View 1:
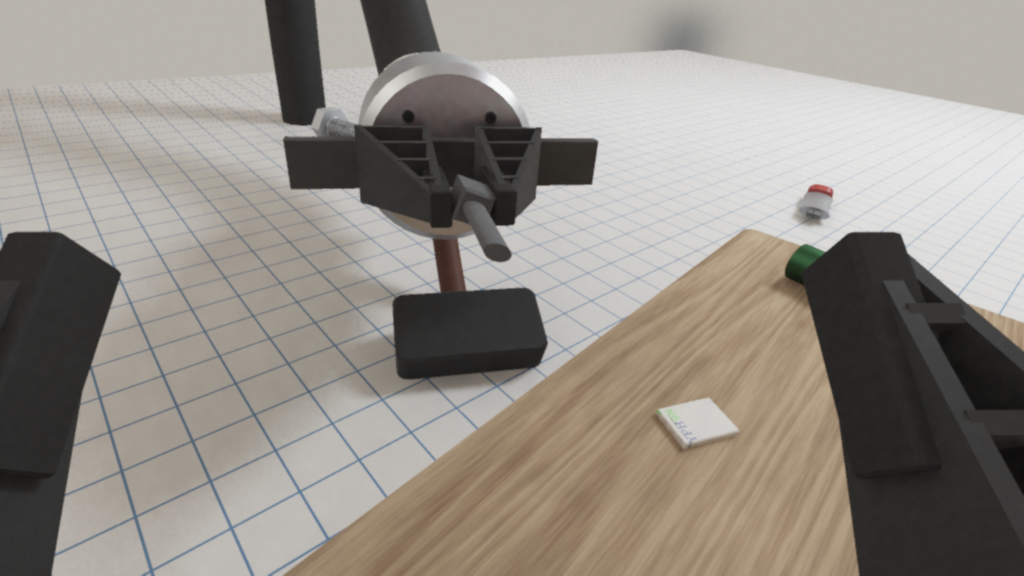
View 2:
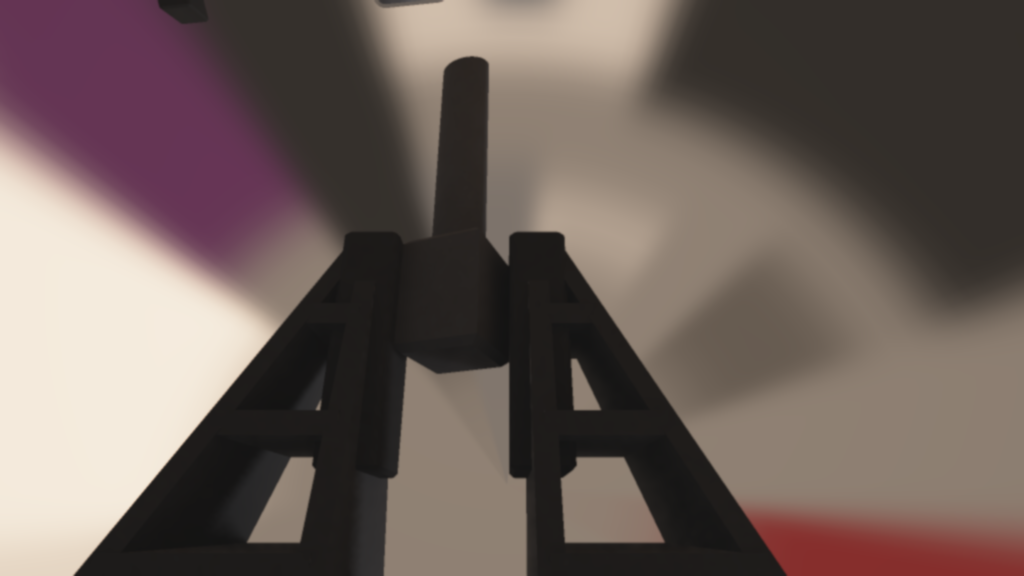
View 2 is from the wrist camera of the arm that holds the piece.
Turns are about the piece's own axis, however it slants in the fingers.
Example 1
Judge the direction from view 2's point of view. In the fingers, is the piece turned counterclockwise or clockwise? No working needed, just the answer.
counterclockwise

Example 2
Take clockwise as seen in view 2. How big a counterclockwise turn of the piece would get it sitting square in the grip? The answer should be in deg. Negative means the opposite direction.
-21

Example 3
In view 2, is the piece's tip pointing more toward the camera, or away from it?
away
